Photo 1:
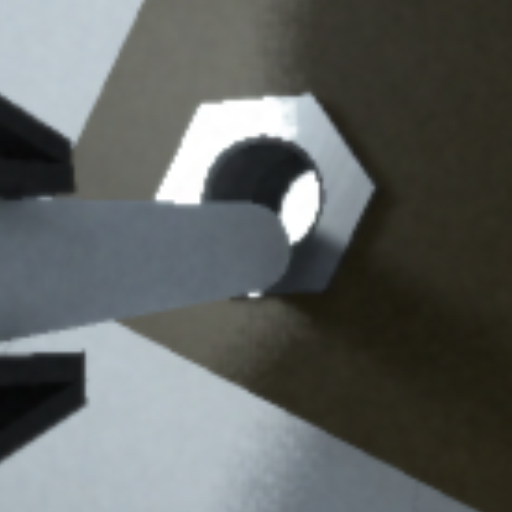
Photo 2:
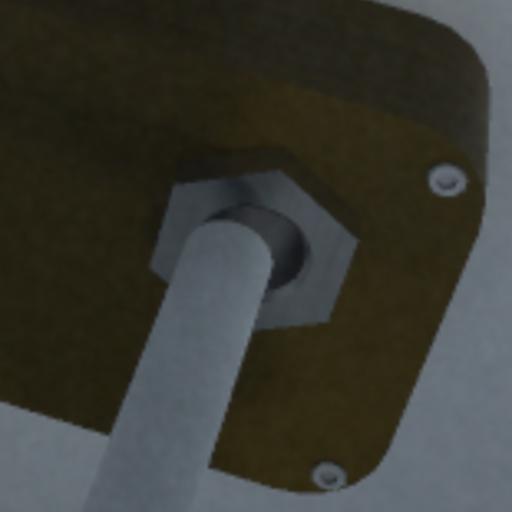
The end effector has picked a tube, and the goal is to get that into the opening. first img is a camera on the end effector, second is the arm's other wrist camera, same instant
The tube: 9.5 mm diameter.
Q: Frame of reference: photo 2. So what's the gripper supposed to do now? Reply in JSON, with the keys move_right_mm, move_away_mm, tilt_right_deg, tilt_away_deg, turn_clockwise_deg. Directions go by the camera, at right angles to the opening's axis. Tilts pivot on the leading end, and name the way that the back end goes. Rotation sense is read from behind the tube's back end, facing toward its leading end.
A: {"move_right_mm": 2.4, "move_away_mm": 5.3, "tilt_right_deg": 4, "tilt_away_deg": 2, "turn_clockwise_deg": 0}
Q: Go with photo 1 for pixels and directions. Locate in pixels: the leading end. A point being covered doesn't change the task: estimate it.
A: (245, 248)
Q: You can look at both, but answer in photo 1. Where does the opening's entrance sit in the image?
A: (261, 196)
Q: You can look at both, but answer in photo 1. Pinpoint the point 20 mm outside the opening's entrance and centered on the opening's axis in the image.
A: (215, 184)
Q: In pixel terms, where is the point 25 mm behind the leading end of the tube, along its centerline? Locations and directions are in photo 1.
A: (197, 252)
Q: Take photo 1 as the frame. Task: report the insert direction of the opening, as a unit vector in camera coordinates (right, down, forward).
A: [0.38, 0.04, 0.92]
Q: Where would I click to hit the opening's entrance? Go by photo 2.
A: (251, 254)
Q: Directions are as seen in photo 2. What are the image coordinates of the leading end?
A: (228, 257)
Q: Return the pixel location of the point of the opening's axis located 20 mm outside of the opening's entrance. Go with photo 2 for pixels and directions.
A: (227, 370)
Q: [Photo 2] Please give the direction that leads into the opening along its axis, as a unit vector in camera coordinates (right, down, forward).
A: [0.25, -0.51, 0.82]
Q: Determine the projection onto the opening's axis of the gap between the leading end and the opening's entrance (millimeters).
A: 9 mm
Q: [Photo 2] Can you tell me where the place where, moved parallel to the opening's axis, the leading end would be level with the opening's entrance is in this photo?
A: (238, 211)
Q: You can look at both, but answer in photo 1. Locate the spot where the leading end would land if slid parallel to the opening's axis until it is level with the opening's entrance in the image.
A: (264, 251)
